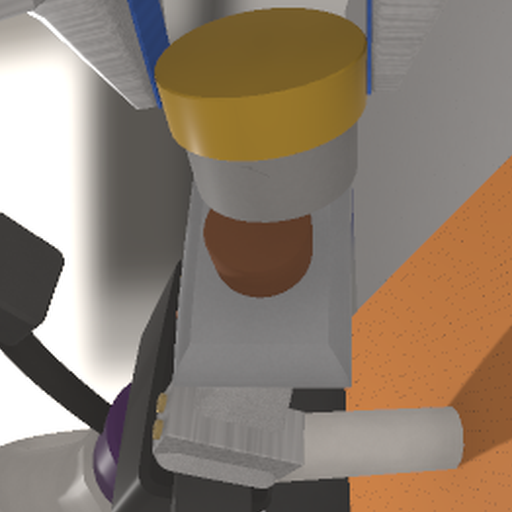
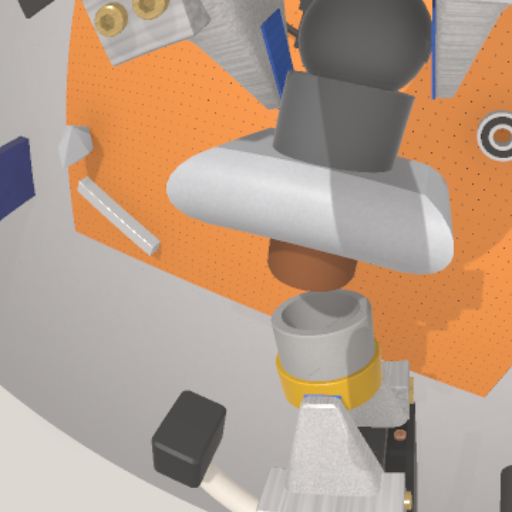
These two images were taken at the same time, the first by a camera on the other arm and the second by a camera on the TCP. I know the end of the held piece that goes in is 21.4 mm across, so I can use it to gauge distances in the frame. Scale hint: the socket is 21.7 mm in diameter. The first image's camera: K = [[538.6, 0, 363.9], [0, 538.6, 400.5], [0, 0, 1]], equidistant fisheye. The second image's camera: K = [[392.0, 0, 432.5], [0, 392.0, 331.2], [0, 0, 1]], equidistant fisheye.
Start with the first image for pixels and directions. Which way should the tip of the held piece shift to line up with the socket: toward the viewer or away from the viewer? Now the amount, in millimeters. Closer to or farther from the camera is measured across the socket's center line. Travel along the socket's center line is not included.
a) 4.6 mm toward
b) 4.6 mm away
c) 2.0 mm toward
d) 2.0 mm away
c
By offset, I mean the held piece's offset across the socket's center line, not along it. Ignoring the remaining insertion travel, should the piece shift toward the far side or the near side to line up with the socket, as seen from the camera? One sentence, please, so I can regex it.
It should shift toward the near side.
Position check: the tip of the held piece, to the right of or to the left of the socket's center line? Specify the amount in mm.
left, 5.4 mm
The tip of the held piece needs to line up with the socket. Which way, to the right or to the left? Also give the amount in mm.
right, 5.4 mm
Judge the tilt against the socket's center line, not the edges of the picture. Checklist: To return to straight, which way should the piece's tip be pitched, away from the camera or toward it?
The tip should be pitched 17.7° away from the camera.
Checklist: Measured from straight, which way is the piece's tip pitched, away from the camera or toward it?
The tip is pitched 17.7° toward the camera.
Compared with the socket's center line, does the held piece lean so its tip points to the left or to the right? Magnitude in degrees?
right, 0.7 degrees
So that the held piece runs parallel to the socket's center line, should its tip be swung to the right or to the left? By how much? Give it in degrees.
left, 0.7 degrees
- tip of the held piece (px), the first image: (256, 224)
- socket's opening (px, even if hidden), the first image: (276, 168)
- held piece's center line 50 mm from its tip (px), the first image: (275, 308)
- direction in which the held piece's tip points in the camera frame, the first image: [0.08, -0.16, -0.98]
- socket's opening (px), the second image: (320, 309)
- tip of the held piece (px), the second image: (310, 268)
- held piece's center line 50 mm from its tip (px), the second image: (359, 55)
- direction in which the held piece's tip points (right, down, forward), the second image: [-0.30, 0.78, 0.55]
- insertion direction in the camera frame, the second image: [-0.01, 0.86, 0.51]
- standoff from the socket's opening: 14.2 mm
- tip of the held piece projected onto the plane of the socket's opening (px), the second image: (318, 319)
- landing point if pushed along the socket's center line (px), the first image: (244, 167)
